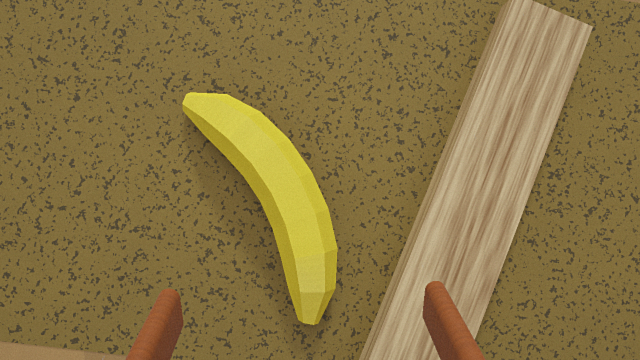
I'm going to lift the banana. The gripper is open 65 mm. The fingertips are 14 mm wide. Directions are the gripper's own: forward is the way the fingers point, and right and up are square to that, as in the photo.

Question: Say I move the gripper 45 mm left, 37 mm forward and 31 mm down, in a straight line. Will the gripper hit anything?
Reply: No
